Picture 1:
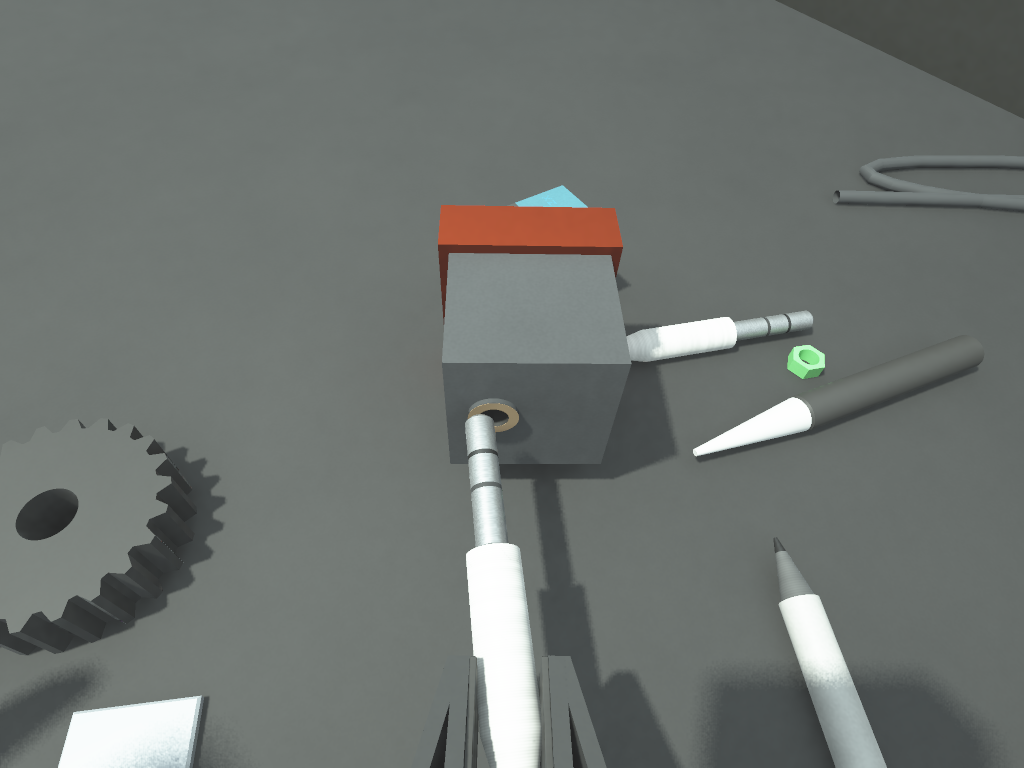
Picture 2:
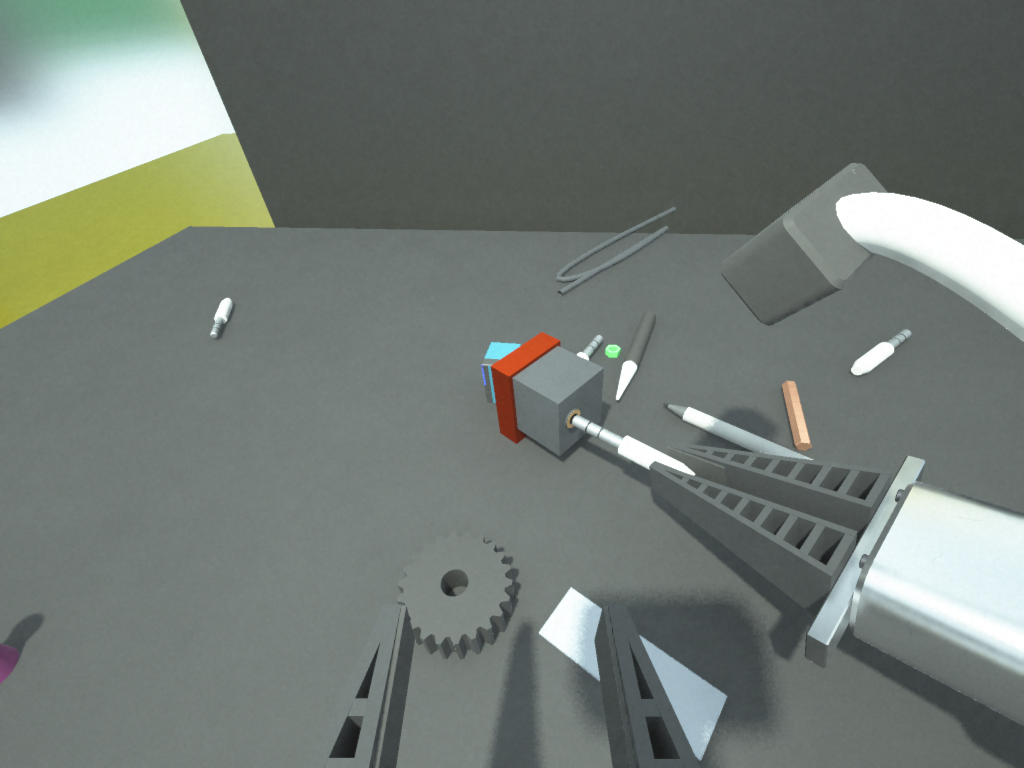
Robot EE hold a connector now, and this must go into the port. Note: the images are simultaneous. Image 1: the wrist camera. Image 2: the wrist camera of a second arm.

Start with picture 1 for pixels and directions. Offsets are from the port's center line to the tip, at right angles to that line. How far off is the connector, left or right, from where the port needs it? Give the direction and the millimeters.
3 mm left
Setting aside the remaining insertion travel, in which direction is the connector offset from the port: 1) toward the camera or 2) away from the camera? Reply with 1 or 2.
1
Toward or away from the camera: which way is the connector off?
Toward the camera
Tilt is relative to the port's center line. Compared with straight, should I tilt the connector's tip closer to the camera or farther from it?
Farther from the camera.
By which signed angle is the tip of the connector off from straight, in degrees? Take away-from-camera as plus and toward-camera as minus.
-3°
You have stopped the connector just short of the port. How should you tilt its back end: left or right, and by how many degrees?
Left, 6°
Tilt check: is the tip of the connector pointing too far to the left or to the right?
left
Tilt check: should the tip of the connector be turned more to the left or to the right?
right
